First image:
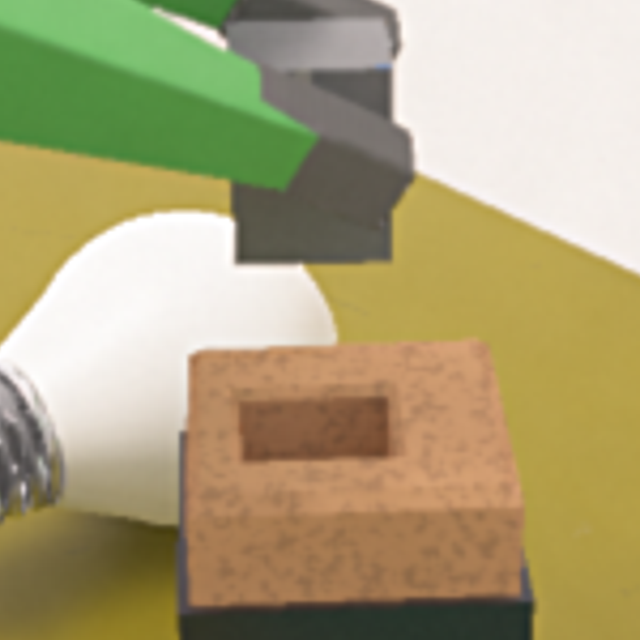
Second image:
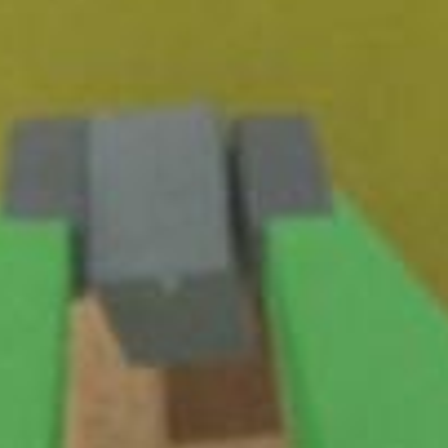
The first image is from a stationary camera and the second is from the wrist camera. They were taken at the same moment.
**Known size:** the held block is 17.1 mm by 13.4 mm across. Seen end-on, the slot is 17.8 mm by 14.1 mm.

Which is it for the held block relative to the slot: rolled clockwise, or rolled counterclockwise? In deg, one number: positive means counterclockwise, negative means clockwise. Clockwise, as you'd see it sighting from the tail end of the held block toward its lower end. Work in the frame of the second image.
0.0
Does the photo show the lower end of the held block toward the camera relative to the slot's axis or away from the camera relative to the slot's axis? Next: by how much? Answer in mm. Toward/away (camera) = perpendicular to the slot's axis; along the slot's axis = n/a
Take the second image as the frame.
Toward, 0.3 mm
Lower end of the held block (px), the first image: (310, 237)
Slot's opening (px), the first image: (315, 421)
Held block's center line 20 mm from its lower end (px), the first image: (307, 65)
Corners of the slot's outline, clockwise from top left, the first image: (238, 392), (387, 387), (396, 451), (240, 457)
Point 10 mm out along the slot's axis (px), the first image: (314, 347)
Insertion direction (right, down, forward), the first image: [0.01, 0.82, 0.58]
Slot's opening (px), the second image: (217, 358)
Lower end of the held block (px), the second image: (188, 282)
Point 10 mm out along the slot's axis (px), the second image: (206, 327)
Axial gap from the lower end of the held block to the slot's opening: 24.0 mm
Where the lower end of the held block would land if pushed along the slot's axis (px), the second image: (217, 361)
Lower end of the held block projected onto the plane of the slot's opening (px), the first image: (313, 421)
